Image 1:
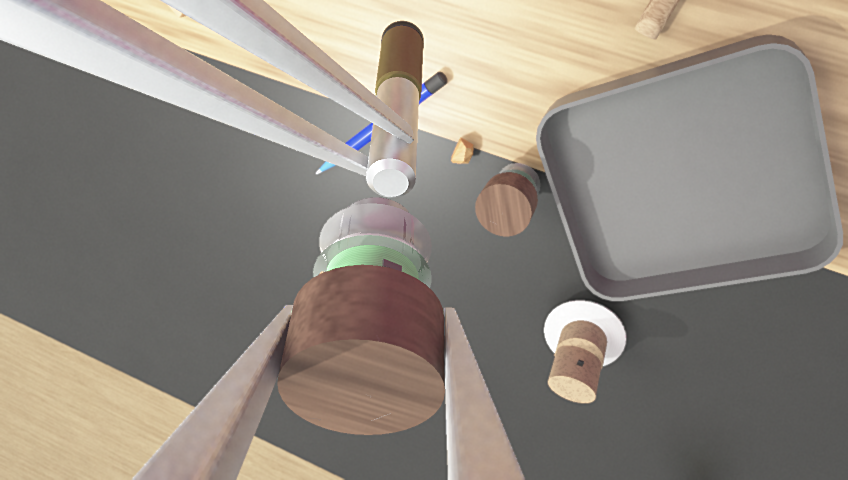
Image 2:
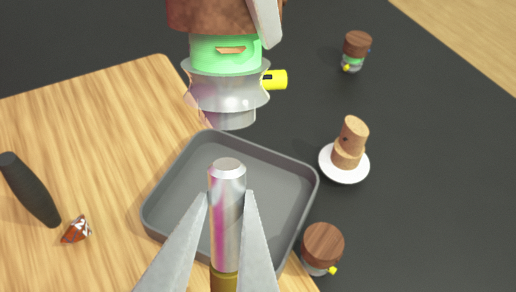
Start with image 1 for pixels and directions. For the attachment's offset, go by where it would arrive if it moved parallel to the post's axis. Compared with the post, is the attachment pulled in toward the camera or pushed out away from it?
Pulled in

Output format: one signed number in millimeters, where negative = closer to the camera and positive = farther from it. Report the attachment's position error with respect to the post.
-1.0

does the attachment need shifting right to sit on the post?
yes

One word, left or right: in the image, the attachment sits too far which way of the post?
left
